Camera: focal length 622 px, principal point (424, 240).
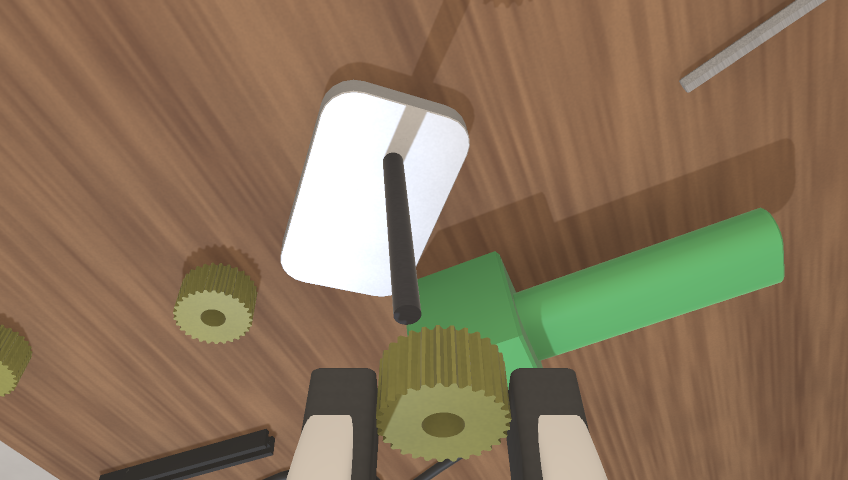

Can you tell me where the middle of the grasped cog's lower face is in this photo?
(441, 367)

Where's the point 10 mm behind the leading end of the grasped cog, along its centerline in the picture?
(443, 414)

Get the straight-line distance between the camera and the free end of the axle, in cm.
12.1 cm

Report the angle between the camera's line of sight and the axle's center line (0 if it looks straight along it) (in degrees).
45.5

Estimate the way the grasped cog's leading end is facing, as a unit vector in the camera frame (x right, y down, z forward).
[0.00, -0.64, 0.77]

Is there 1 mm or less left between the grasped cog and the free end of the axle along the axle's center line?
no

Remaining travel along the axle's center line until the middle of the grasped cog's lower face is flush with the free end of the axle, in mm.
10.9 mm

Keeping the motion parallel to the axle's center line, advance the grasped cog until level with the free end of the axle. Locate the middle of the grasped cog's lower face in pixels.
(435, 324)

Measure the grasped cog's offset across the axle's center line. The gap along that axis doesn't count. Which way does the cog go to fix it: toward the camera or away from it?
Toward the camera, 3.5 mm.

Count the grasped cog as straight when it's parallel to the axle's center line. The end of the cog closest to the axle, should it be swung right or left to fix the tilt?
It should be swung left.

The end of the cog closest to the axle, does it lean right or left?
It leans right.
